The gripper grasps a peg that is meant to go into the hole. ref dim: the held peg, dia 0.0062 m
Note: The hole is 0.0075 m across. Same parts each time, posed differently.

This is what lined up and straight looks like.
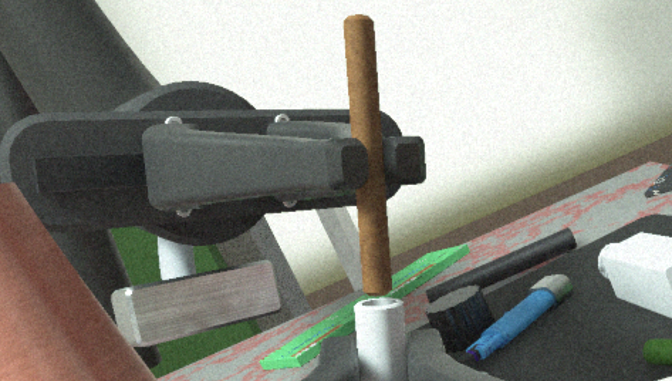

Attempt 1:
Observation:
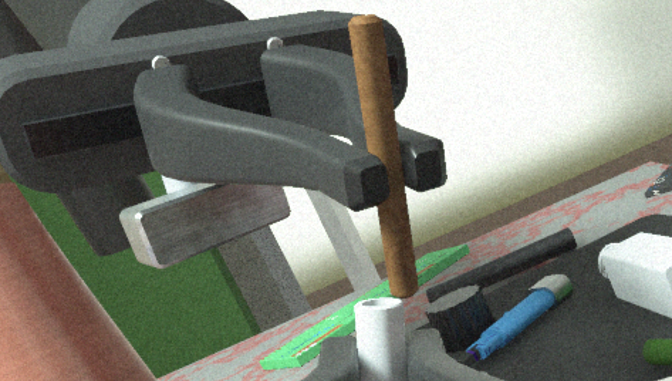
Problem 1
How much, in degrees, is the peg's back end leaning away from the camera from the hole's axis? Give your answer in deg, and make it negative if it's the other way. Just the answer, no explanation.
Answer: -16
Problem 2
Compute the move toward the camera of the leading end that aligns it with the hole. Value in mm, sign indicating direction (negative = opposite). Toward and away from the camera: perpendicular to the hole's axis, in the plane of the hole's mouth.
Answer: +0.1
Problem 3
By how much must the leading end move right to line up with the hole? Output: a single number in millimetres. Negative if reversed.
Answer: -5.7
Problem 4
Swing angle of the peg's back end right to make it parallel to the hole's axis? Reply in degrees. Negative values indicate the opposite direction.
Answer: +4
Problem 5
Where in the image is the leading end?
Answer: (405, 293)
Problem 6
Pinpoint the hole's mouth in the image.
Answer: (378, 302)
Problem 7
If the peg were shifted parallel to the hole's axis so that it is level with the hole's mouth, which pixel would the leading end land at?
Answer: (405, 300)

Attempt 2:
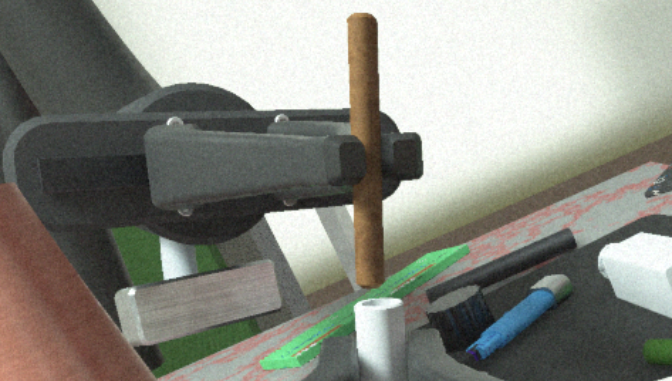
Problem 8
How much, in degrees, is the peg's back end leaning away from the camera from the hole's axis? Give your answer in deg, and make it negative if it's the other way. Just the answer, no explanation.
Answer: -1
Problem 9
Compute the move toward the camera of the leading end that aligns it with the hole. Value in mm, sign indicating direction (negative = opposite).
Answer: +4.1
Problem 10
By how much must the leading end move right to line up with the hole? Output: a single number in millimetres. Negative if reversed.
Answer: +1.5
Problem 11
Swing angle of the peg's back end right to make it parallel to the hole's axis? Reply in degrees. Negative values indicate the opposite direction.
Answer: -2
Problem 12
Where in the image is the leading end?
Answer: (370, 287)
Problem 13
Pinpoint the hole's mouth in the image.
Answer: (378, 302)
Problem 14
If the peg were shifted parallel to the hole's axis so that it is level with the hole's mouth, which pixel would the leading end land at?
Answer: (371, 299)

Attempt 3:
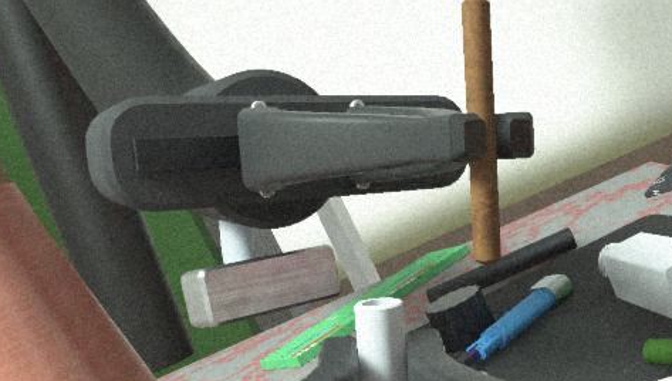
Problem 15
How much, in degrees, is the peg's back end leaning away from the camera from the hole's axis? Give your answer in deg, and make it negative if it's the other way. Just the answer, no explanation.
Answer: 0
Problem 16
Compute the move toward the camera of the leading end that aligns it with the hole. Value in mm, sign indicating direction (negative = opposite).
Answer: +7.9
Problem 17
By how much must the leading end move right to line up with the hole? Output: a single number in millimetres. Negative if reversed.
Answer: -24.4
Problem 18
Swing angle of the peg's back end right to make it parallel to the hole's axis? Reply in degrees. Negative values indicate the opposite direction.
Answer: 0
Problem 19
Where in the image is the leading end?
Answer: (487, 262)
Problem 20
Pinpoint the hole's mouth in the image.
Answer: (378, 302)
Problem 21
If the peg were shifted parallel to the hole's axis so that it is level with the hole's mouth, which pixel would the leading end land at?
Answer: (488, 288)

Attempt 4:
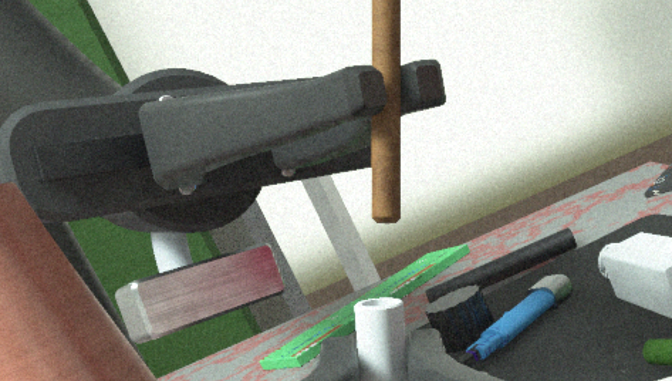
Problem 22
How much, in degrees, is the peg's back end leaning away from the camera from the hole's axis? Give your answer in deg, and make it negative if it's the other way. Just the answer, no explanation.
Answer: +10
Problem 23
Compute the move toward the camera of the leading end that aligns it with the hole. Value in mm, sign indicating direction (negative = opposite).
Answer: +1.4
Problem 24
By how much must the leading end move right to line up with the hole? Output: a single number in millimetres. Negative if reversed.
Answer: -2.8
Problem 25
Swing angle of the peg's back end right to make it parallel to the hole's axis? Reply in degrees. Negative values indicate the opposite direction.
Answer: -4
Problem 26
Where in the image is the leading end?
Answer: (386, 222)
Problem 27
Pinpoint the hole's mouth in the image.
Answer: (378, 302)
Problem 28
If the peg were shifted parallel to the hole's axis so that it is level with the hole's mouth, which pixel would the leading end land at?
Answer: (391, 300)

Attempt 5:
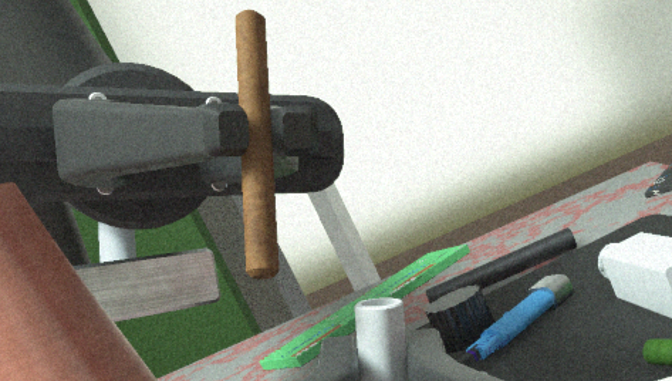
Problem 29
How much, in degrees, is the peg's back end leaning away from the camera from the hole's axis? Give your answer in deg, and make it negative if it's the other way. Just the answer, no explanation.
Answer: +23
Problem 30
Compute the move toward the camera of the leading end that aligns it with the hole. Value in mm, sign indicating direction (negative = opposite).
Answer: -8.1
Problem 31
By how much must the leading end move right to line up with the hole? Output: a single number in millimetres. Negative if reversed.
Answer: +22.5
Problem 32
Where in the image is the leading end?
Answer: (263, 276)
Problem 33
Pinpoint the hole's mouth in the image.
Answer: (378, 302)
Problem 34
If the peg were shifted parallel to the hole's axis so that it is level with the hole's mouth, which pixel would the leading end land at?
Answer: (267, 321)

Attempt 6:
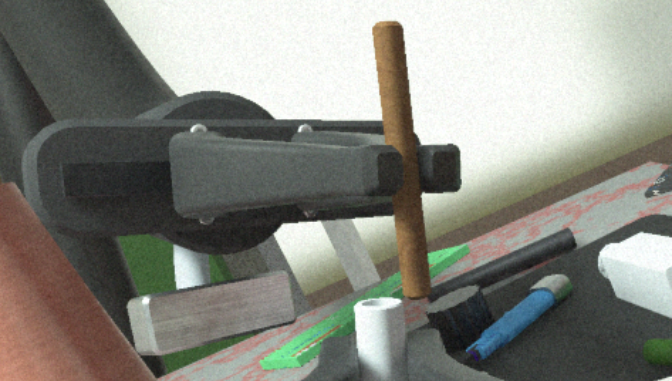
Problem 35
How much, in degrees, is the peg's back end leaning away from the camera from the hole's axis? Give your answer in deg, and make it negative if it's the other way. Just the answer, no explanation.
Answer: -4
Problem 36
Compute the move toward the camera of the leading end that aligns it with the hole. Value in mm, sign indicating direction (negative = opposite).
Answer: +1.2
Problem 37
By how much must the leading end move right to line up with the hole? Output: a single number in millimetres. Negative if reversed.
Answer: -8.5
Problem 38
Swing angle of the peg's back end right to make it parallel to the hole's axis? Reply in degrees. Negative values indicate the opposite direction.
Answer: +3
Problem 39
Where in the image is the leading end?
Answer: (418, 297)
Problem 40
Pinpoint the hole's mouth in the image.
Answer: (378, 302)
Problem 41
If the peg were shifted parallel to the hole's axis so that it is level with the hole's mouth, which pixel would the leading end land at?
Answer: (418, 298)

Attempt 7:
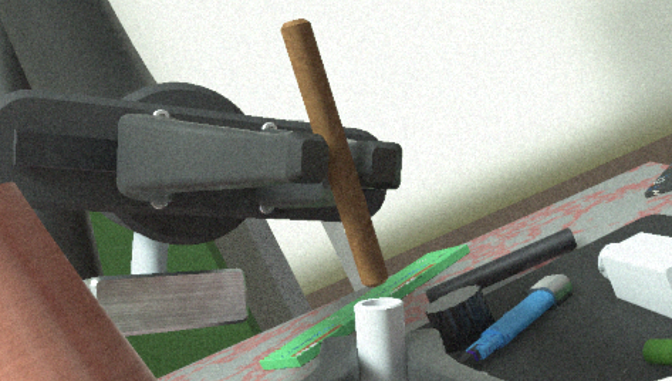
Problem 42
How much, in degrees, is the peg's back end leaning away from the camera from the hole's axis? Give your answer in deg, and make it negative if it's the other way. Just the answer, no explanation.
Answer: -6
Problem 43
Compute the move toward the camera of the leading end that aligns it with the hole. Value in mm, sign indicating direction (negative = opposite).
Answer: +6.4
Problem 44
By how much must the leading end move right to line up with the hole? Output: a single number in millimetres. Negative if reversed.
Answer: +0.2
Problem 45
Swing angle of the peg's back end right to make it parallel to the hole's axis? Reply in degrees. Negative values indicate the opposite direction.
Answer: +13
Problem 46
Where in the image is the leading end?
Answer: (376, 283)
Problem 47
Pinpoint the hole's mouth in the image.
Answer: (378, 302)
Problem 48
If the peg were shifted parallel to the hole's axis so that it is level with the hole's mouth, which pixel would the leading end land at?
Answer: (377, 296)
